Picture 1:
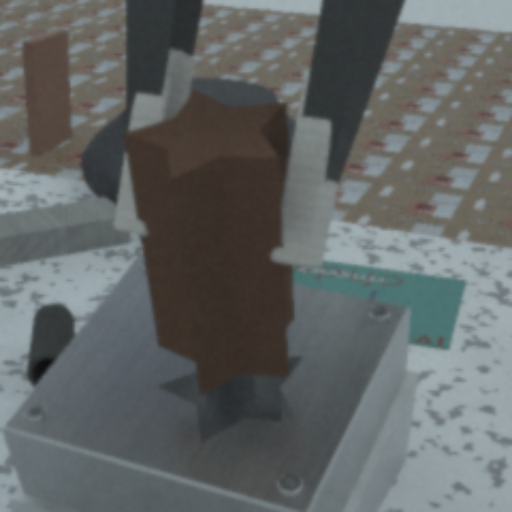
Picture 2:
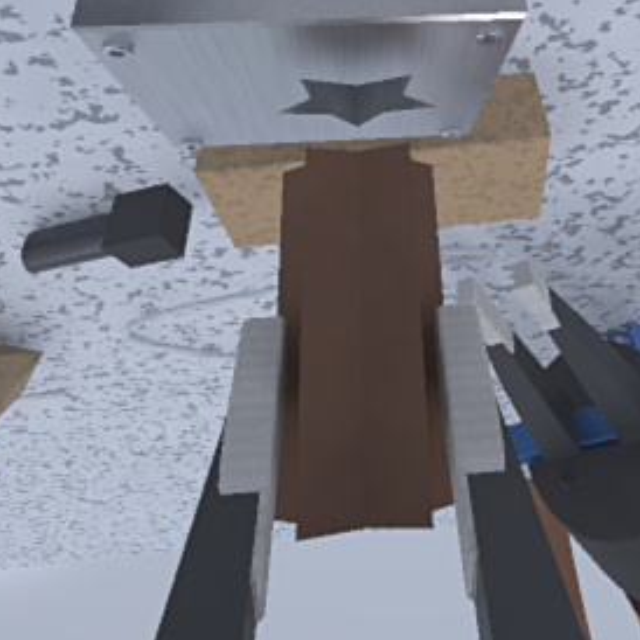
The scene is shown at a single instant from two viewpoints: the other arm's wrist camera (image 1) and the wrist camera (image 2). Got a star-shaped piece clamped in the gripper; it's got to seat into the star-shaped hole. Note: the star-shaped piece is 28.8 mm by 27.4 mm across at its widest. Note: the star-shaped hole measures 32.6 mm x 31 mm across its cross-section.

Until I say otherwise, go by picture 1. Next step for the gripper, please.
It's lined up and straight, so push it straight in.
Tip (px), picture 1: (231, 346)
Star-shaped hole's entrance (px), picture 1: (235, 387)
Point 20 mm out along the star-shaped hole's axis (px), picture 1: (228, 314)
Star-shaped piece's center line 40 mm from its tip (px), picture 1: (214, 175)
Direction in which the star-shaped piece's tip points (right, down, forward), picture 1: [0.10, 0.69, 0.72]
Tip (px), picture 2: (358, 162)
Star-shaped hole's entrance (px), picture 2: (357, 101)
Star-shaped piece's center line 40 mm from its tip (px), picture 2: (363, 440)
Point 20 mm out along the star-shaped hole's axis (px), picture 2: (359, 212)
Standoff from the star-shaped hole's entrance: 11.4 mm
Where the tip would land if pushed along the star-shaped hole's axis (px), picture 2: (357, 101)
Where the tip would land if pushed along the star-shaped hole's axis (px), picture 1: (235, 387)
